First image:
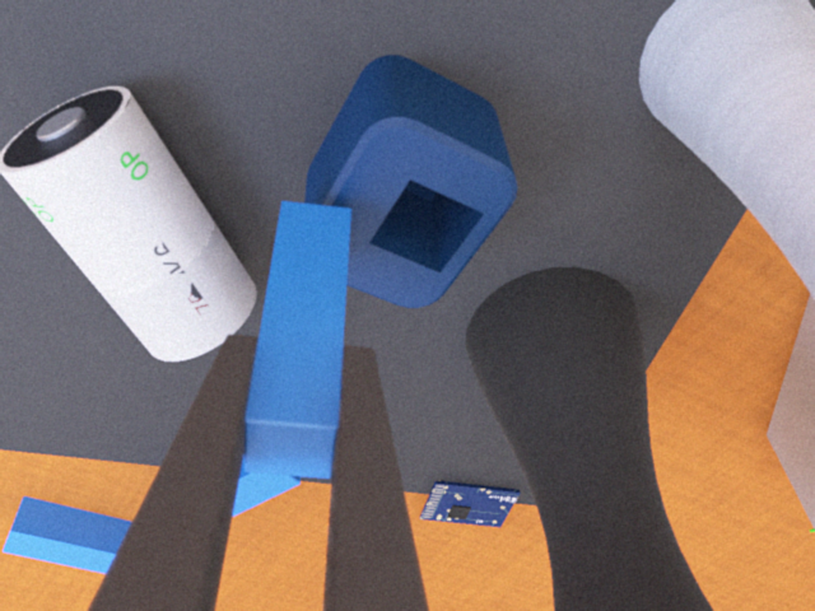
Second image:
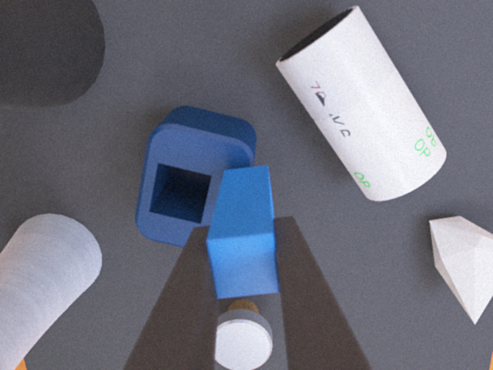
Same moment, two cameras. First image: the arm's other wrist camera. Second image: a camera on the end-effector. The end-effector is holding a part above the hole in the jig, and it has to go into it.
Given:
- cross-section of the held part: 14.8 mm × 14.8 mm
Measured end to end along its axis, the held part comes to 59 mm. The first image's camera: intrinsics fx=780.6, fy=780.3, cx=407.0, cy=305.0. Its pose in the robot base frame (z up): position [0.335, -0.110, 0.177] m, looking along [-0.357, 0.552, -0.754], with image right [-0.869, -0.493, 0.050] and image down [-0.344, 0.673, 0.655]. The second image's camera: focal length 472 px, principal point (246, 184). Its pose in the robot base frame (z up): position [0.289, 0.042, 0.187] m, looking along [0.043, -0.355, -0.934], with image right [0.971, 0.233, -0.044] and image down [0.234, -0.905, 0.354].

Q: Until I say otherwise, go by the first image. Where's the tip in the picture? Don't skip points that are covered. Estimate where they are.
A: (314, 230)
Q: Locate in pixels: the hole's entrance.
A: (425, 228)
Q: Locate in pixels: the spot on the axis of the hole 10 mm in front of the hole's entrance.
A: (429, 255)
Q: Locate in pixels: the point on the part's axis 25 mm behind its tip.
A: (305, 310)
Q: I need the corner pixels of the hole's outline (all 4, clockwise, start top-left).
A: (410, 179), (484, 213), (440, 273), (368, 243)
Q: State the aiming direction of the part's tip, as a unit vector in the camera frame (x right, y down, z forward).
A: [-0.02, -0.69, 0.72]
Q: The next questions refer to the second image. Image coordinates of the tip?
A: (249, 187)
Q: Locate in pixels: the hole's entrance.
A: (179, 194)
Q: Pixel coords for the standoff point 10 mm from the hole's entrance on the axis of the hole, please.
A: (174, 205)
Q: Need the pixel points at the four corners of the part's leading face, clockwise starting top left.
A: (224, 169), (267, 164), (272, 205), (230, 210)
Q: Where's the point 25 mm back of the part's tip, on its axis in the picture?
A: (247, 213)
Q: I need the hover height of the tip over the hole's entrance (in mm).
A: 3.5
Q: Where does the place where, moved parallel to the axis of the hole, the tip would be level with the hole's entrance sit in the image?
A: (249, 184)
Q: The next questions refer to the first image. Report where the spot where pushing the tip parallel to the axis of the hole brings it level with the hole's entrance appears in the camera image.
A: (315, 221)
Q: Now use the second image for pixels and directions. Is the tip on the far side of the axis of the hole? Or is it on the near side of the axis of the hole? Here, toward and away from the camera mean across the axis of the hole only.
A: near side
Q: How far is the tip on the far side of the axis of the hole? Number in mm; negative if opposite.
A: -11.1
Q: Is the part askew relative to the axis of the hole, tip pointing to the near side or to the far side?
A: far side
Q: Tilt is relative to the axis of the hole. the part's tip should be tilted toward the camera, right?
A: yes
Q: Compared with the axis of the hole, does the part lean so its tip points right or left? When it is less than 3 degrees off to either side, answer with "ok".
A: ok
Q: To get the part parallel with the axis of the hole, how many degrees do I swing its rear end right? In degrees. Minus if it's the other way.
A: -0.1
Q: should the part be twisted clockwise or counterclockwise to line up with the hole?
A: clockwise
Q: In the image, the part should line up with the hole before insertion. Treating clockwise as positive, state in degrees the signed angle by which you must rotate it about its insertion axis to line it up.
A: +21.0°
